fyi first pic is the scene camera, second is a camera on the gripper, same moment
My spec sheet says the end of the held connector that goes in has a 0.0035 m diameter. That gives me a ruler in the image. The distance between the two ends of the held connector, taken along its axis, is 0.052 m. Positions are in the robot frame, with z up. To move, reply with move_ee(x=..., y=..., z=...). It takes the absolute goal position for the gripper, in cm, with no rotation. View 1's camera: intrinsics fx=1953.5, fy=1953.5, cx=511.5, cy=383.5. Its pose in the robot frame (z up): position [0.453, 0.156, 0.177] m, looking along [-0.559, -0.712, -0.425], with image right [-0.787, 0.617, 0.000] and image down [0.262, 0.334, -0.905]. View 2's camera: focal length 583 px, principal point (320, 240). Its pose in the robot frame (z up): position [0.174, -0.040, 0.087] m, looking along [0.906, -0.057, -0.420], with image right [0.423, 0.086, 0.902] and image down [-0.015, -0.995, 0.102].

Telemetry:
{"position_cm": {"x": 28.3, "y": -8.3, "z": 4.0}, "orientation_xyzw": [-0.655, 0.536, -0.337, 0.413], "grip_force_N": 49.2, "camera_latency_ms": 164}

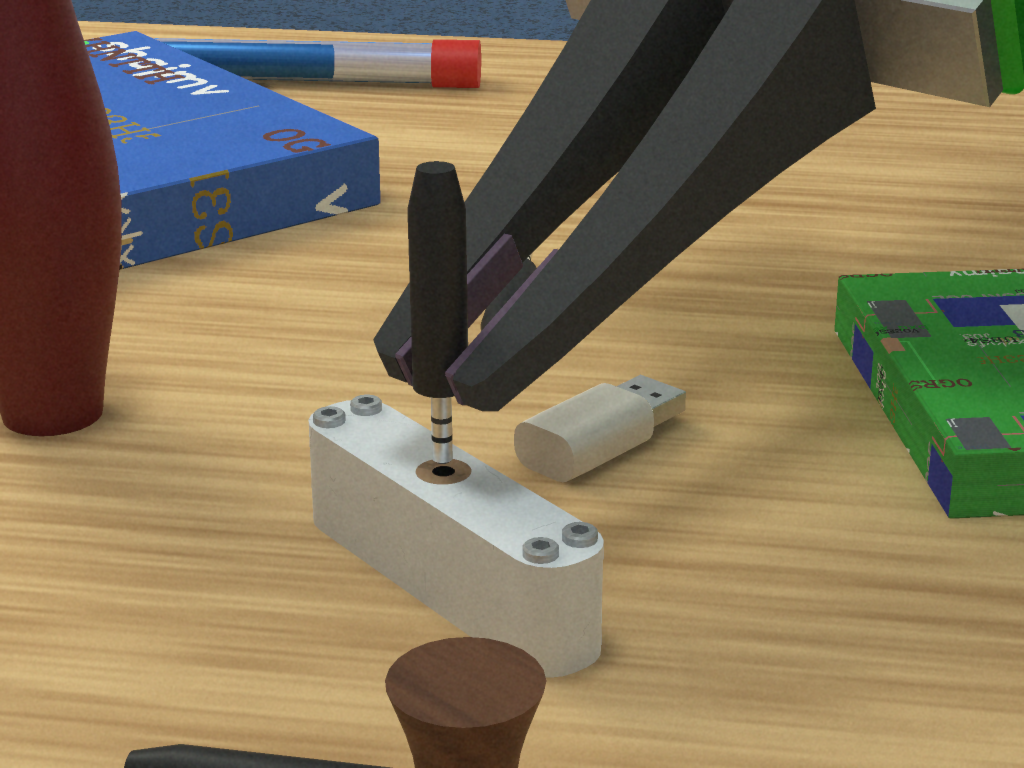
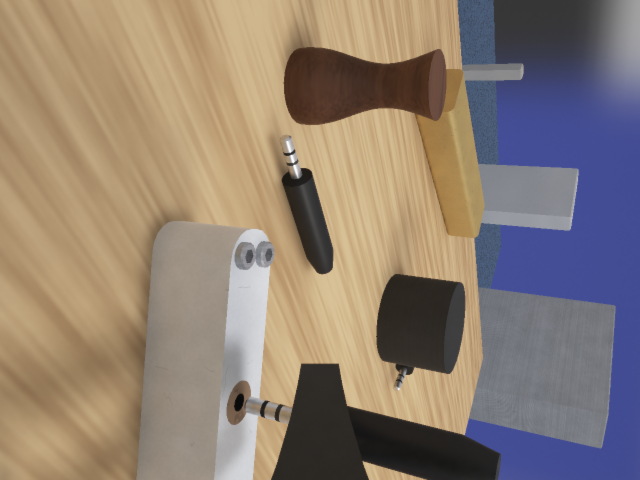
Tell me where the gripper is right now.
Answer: {"x": 28.3, "y": -8.3, "z": 4.0}
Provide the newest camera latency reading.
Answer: 164 ms
